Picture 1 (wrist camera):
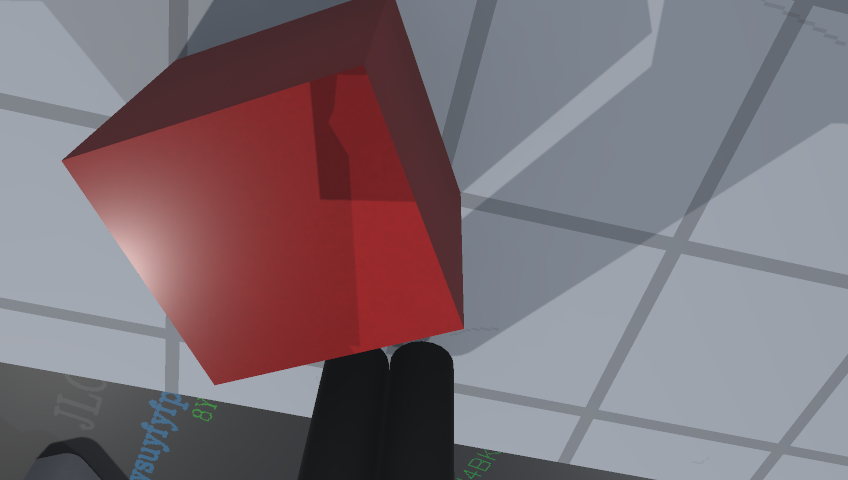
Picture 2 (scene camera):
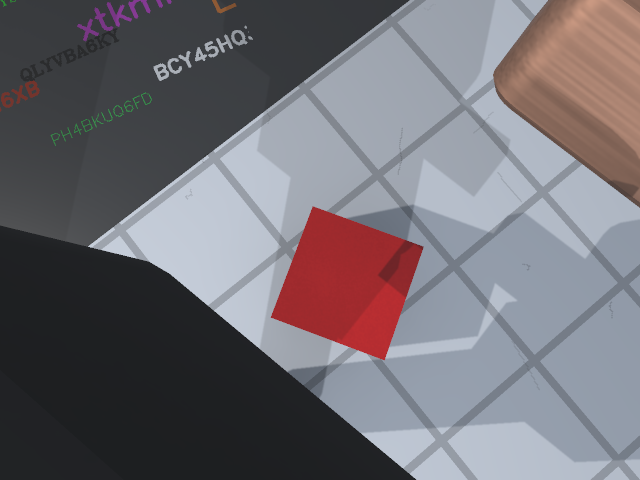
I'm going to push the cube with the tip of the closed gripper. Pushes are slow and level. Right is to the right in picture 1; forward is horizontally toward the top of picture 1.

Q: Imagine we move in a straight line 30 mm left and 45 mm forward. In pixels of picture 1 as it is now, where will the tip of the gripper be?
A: [213, 178]

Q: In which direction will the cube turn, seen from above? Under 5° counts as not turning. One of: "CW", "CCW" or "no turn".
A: CW

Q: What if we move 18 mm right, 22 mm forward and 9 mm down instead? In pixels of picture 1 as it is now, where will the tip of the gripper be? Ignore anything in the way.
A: [476, 265]

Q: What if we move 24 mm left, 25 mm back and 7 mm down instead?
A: [294, 423]
